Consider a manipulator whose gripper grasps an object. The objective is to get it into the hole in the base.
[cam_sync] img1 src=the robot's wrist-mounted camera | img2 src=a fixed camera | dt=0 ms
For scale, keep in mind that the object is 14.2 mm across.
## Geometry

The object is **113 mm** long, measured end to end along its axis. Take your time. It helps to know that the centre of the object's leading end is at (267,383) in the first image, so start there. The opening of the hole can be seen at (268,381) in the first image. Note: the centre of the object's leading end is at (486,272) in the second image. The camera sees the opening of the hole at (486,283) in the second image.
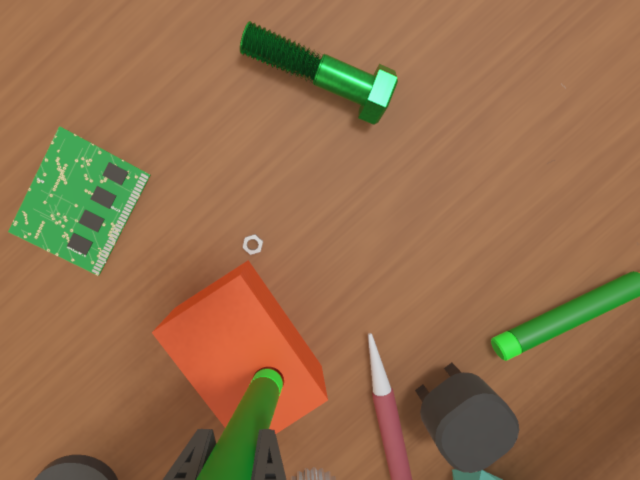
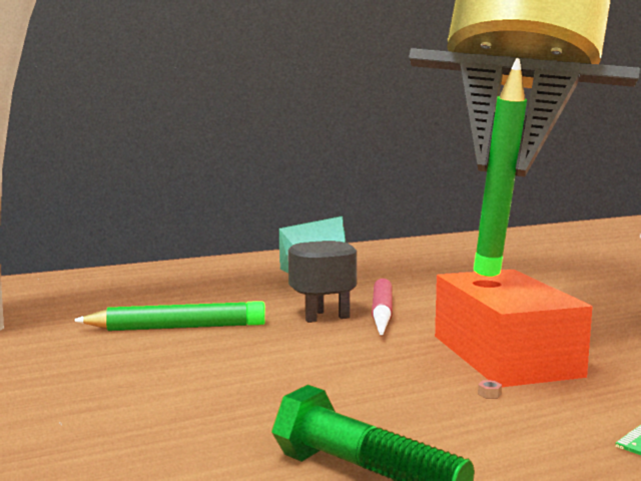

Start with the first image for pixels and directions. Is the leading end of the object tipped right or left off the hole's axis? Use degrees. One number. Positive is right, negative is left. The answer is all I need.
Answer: 7
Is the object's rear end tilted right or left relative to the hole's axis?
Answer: left
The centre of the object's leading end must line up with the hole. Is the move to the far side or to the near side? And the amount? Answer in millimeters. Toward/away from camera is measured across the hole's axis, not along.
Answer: 2.8 mm to the far side
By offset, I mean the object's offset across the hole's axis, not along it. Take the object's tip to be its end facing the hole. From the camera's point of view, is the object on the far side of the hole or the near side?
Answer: The near side
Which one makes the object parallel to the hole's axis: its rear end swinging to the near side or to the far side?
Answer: far side
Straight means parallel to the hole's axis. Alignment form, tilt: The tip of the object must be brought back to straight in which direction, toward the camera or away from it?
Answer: The tip must be brought back 8° toward the camera.
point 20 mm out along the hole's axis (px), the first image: (265,404)
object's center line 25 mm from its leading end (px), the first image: (257,406)
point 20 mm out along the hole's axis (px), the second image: (488,248)
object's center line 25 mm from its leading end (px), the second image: (493,228)
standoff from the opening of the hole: 7.2 mm
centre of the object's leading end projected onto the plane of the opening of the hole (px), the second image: (486,285)
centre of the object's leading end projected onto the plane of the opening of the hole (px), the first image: (268,376)
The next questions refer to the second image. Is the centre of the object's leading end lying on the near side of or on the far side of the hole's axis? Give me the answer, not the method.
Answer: near side
